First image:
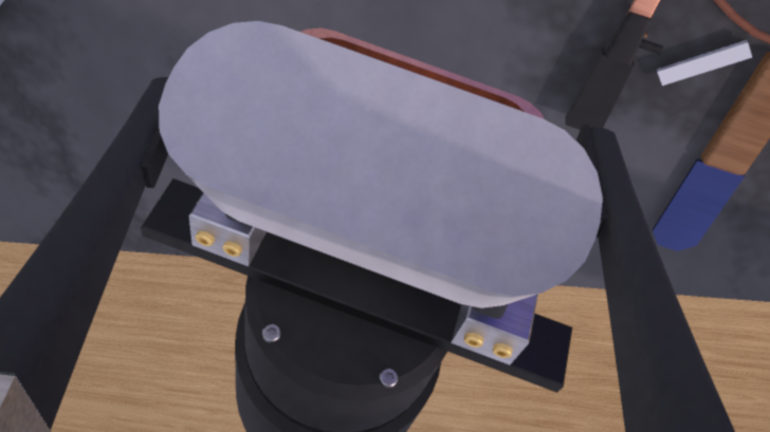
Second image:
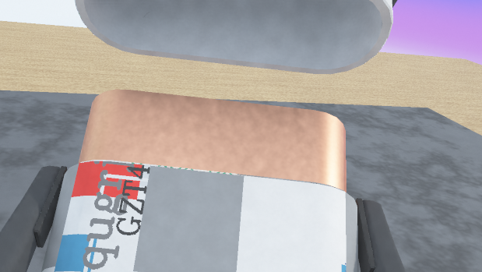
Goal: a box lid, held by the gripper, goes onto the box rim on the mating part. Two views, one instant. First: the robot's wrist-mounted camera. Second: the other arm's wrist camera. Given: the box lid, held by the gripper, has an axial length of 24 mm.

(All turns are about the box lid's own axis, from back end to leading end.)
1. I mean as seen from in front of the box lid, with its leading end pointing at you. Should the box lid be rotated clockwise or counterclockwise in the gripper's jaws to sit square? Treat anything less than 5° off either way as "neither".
Clockwise

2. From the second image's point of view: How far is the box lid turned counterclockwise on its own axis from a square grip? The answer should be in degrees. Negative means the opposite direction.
+14

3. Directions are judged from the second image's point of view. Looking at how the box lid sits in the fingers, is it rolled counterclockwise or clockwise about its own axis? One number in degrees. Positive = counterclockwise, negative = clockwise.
+14
